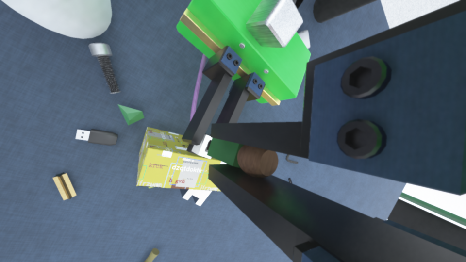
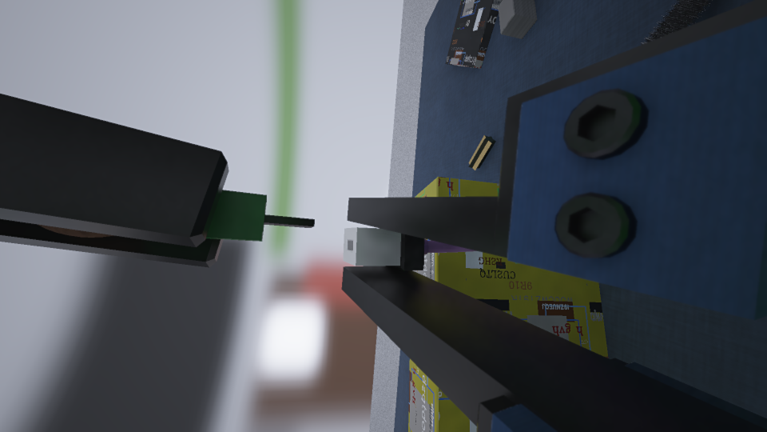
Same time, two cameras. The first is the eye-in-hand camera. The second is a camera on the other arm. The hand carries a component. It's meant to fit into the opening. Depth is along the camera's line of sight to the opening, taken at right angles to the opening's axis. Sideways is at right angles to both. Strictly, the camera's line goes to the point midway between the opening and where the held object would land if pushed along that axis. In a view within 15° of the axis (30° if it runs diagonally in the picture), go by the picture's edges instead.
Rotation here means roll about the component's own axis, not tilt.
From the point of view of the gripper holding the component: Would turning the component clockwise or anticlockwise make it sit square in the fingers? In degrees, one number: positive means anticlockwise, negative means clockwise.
15.8
